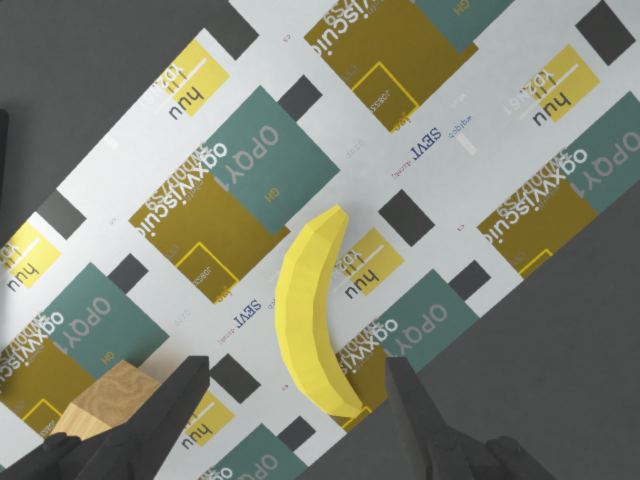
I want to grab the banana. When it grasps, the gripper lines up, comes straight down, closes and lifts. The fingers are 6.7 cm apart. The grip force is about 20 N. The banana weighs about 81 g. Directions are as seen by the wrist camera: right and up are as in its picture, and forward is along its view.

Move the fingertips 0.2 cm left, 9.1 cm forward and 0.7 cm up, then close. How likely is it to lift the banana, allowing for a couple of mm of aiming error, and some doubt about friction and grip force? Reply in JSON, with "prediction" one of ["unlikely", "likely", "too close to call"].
{"prediction": "too close to call"}

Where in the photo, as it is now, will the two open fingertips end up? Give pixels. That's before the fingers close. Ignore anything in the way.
[252, 306] and [355, 307]

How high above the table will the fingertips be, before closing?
1.6 cm
